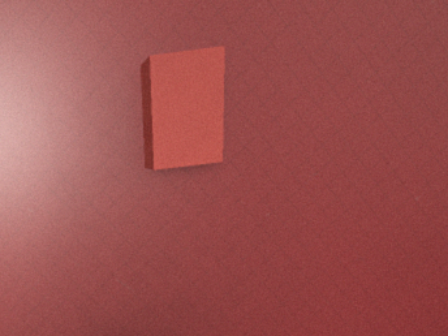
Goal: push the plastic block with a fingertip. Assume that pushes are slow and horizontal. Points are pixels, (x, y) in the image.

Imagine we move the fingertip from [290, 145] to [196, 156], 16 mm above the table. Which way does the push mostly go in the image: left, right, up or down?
left

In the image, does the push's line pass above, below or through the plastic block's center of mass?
Below it

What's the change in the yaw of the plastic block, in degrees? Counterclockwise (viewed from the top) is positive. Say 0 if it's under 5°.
-28
